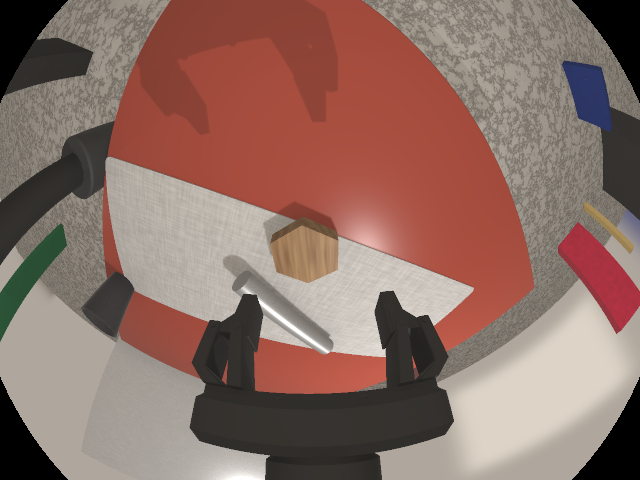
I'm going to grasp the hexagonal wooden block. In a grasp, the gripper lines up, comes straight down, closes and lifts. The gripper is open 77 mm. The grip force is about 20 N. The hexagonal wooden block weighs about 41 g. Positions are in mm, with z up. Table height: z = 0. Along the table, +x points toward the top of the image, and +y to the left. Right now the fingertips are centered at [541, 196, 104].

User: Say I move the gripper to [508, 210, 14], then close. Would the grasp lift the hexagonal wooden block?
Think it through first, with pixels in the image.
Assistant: Open fingertips: [268, 255] and [340, 254]
Their height above the table: 14 mm
Way in: clear.
The fingers overlap it by 3 mm from their tips.
Width at the pads: 68 mm
Once gripped, the pads press on it head-on.
Weight: about 41 g
Center of mass: [305, 252], 1 mm horizontally from the middle of where it's gripped
The pads can hold that.
Answer: Yes

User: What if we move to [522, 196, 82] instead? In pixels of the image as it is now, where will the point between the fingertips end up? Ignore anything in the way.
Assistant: [318, 297]

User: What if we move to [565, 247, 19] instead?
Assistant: [260, 210]

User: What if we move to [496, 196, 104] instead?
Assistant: [318, 337]

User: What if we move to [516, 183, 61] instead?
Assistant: [333, 282]

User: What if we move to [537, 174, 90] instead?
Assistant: [350, 291]

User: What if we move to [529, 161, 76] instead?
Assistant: [363, 284]

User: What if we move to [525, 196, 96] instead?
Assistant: [318, 309]

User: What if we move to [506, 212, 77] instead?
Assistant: [300, 304]
